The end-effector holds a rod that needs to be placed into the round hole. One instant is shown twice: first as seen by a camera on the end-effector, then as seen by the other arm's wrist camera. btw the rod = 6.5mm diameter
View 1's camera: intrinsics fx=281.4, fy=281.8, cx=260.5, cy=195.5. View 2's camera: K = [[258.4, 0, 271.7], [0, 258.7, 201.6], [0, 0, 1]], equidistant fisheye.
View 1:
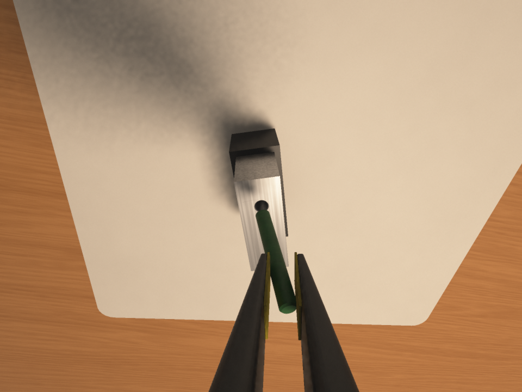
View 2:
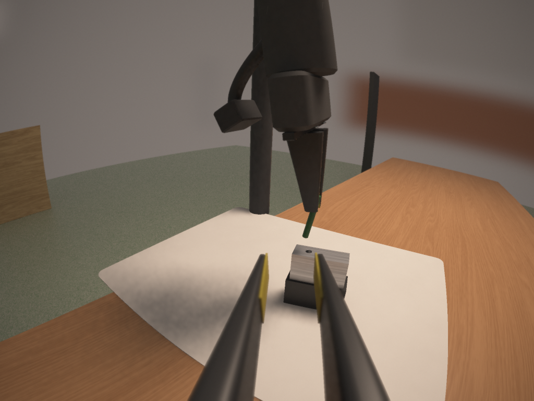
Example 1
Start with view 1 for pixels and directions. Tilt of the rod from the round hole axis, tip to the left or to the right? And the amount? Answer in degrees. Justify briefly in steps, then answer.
Tip at (262, 213)
30 mm back along its center line: (277, 268)
If it were straight, that would be at (266, 260)
The difference has a component of 10.8 px to the right
At about 2.74 px/mm, that's 10.8 / 2.74 = 3.9 mm
Its back end leans asin(3.9 / 30) = 7° that way, so its tip points to the left
Answer: 7° left
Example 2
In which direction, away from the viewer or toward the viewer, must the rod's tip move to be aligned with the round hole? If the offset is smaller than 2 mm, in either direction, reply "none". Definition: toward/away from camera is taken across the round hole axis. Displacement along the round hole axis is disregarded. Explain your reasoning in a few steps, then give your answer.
View 1: tip at (262, 213), round hole at (261, 206)
View 2: tip at (304, 237), round hole at (308, 251)
Let g be the gap along the axis, d the offset away from view 1's camera, and s the offset to the right in view 1
s ≈ 0.1 mm
In view 1 it looks 3.4 mm out along the axis: 0.53 g + 0.85 d = 3.4
In view 2 it looks 14.1 mm out along the axis: 0.87 g - 0.09 d + 0.49 s = 14.1
Solving: g = 15.6 mm, d = -5.7 mm
Answer: away
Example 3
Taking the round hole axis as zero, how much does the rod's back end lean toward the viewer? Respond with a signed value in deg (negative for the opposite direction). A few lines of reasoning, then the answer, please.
If it were straight, the rod would be seen about 34° from end-on
It's seen about 44° from end-on
Its back end leans 44 - 34 = 10° away from the viewer, so its tip points toward the viewer
Answer: -10
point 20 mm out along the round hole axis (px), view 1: (263, 230)
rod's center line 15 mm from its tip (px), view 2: (309, 224)
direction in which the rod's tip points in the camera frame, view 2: [-0.25, 0.93, 0.27]
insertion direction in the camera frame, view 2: [-0.04, 0.94, 0.33]
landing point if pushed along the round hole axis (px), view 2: (303, 250)
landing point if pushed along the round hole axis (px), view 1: (260, 196)
